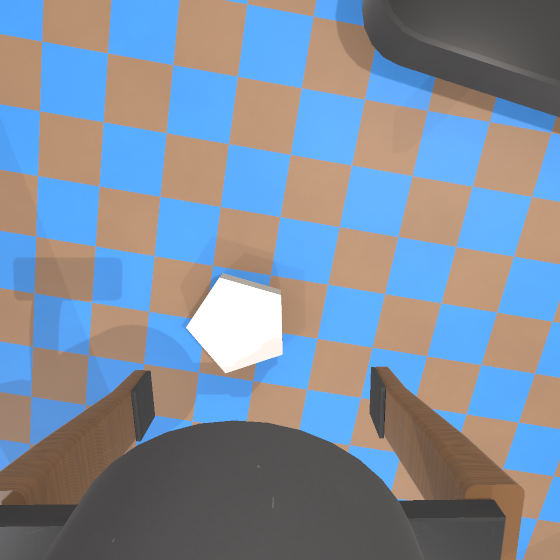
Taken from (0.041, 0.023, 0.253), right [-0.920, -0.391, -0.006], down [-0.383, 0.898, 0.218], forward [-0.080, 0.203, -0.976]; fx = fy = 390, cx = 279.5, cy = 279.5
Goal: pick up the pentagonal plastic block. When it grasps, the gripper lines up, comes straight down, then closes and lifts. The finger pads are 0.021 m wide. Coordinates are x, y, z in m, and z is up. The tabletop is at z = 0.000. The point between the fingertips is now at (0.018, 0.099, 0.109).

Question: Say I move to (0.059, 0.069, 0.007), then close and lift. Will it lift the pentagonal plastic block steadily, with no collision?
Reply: No

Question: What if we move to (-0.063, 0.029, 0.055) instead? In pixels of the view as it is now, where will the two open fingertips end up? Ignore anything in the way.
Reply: (377, 284) and (548, 281)

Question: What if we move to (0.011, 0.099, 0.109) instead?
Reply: (169, 399) and (385, 396)

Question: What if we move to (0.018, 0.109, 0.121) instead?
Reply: (134, 431) and (365, 428)

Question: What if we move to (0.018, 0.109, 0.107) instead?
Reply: (146, 411) and (358, 408)

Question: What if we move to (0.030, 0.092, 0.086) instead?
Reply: (148, 345) and (340, 342)

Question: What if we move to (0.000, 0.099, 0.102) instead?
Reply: (199, 400) and (405, 397)

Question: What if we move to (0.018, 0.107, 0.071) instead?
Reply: (172, 368) and (346, 365)

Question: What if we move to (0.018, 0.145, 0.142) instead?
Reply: (79, 552) and (332, 549)
